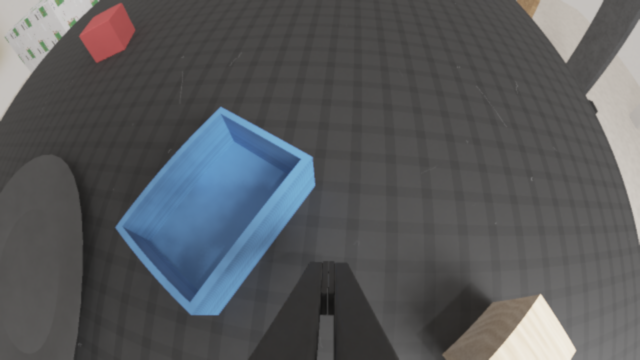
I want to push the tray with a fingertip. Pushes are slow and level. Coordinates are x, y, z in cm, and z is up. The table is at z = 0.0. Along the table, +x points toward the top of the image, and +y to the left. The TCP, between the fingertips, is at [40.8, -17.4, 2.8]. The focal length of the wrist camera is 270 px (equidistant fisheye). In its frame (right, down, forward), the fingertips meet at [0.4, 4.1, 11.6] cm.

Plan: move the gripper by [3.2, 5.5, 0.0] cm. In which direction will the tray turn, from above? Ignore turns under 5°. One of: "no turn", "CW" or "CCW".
no turn

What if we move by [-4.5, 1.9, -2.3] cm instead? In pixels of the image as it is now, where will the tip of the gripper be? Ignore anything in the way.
[292, 359]

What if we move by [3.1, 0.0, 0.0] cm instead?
[327, 207]

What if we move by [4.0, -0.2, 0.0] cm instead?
[330, 190]
